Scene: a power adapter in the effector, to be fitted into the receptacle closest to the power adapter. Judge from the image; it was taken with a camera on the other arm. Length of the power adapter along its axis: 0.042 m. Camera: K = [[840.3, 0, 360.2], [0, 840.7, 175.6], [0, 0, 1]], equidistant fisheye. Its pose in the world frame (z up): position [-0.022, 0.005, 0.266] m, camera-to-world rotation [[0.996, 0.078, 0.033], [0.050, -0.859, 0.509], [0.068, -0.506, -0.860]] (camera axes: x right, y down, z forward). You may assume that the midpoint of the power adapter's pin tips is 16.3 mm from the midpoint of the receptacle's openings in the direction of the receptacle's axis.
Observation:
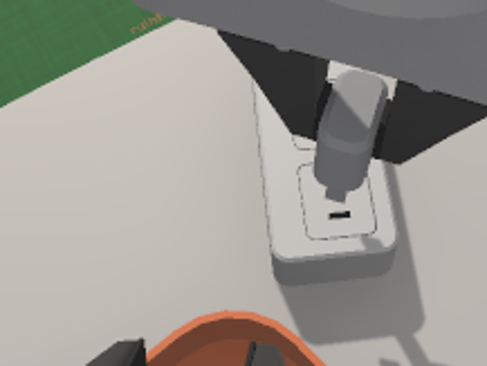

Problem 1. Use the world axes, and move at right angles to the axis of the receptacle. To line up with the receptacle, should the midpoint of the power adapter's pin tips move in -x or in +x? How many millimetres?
0.6 mm -x

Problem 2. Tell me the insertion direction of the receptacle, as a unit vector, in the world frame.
[0.00, 0.00, -1.00]

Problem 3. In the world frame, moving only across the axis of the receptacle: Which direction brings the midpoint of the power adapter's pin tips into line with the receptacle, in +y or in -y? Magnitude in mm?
3.3 mm +y

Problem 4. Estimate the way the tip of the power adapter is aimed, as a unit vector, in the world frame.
[-0.05, 0.00, -1.00]

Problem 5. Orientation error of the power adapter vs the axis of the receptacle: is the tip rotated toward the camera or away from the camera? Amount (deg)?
0 deg

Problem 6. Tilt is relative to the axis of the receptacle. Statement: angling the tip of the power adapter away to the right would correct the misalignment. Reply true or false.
true

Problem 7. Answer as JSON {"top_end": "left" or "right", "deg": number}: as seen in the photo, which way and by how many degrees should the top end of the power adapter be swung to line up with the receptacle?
{"top_end": "left", "deg": 3}

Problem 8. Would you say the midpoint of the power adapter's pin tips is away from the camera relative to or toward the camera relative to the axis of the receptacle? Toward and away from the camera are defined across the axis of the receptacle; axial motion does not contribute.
Toward

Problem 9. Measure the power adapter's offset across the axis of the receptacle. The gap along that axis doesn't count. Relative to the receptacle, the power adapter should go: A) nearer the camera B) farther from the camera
B

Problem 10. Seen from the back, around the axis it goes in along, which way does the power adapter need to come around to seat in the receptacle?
Counterclockwise

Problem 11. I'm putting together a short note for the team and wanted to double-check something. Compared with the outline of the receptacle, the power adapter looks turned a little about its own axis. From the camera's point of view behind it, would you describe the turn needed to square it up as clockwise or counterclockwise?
Counterclockwise

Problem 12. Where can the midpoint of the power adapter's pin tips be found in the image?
(340, 182)

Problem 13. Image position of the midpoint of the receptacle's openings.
(336, 198)

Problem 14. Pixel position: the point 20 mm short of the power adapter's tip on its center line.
(346, 149)

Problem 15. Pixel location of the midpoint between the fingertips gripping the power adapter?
(349, 137)

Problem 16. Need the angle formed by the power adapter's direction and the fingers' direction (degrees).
0

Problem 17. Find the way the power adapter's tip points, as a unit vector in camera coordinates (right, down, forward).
[-0.11, 0.51, 0.86]

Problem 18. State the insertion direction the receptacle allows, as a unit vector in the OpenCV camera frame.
[-0.07, 0.51, 0.86]

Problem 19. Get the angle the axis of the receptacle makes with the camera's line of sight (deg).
29

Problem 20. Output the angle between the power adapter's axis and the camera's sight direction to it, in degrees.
30

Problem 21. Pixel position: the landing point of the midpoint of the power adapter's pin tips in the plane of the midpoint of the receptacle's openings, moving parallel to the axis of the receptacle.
(338, 207)

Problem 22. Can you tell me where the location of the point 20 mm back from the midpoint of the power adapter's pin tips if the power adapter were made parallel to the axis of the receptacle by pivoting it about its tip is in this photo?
(343, 148)
